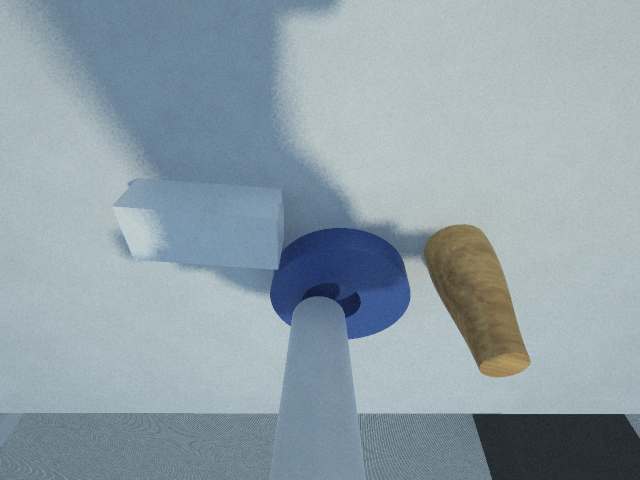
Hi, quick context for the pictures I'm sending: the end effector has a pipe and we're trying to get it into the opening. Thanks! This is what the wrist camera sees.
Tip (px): (318, 319)
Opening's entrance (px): (331, 302)
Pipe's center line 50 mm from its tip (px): (318, 394)
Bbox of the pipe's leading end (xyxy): [292, 296, 345, 341]
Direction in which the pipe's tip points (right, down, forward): [0.00, -0.35, 0.94]
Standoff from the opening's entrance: 9.7 mm
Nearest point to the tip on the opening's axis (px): (331, 317)
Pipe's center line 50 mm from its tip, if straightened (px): (314, 420)
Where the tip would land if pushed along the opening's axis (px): (319, 304)

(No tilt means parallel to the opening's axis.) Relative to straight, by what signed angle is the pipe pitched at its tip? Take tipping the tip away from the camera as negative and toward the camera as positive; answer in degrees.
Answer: -20°

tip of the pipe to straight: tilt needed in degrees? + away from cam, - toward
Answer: -20°

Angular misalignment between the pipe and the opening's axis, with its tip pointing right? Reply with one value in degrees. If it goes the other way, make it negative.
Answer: -2

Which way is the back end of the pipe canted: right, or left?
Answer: It's canted right.

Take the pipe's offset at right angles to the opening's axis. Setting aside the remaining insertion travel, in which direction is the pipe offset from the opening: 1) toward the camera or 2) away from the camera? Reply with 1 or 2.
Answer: 2

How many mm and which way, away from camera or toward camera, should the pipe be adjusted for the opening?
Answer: 2.2 mm toward the camera.
